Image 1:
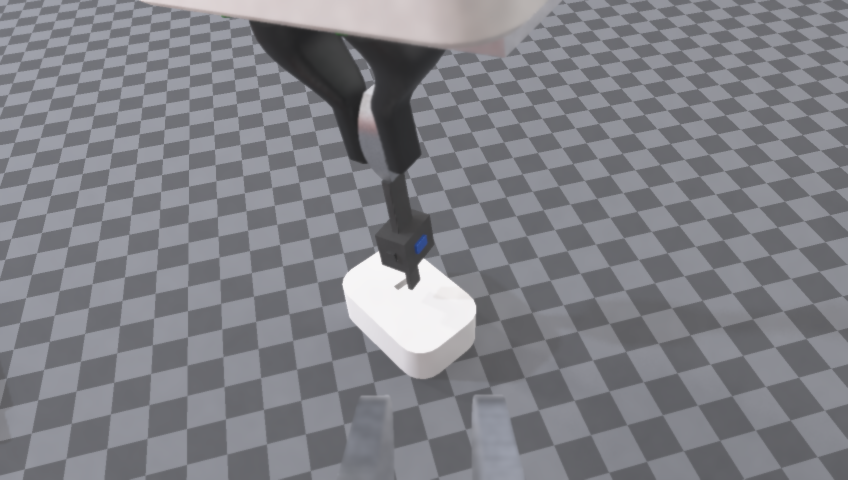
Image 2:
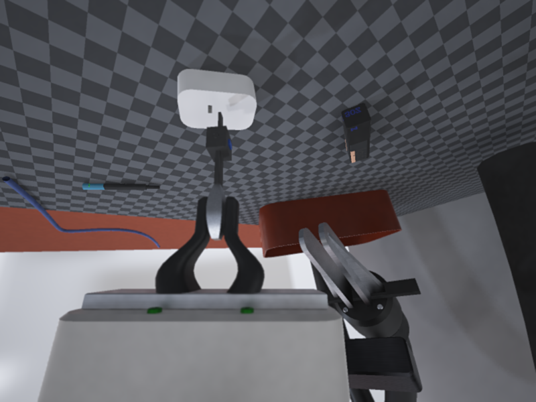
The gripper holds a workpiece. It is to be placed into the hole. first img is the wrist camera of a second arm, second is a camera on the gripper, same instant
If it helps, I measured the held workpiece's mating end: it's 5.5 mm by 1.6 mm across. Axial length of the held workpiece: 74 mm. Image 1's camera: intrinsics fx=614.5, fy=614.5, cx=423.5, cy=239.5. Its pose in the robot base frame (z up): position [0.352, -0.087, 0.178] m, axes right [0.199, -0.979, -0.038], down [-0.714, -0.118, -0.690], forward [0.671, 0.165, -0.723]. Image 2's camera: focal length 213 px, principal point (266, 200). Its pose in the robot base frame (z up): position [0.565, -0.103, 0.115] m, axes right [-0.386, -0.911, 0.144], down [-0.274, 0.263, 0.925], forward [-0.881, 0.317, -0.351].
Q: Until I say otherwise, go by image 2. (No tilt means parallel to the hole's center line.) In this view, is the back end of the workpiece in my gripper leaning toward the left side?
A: Yes
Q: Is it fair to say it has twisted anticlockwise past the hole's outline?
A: Yes
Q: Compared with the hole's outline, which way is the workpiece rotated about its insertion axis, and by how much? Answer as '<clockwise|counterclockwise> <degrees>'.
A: counterclockwise 17
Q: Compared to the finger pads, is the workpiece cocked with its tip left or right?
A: Left
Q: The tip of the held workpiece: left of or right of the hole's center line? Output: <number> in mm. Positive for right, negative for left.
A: +6.0
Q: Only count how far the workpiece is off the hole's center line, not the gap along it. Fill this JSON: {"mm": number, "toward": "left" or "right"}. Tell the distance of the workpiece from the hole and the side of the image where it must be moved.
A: {"mm": 6.0, "toward": "left"}
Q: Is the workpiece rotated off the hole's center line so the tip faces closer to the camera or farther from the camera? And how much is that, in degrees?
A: Closer, 1°
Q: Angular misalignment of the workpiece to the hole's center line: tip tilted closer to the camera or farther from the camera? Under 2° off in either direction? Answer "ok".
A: ok
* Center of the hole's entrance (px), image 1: (402, 283)
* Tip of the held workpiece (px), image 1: (414, 284)
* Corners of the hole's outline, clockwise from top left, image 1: (393, 286), (407, 276), (411, 280), (398, 290)
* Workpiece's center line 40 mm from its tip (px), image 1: (395, 191)
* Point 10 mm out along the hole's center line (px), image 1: (400, 264)
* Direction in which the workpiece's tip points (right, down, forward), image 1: [0.12, 0.72, 0.68]
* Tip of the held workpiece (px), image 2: (220, 115)
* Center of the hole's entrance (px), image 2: (210, 109)
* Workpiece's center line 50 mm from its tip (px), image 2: (218, 193)
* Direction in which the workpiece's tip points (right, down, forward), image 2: [-0.05, -0.94, 0.35]
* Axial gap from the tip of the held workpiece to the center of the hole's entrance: 4.3 mm
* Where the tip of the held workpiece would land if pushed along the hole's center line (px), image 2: (220, 109)
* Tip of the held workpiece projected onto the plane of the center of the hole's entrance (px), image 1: (415, 292)
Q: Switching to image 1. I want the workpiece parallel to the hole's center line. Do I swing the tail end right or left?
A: Right
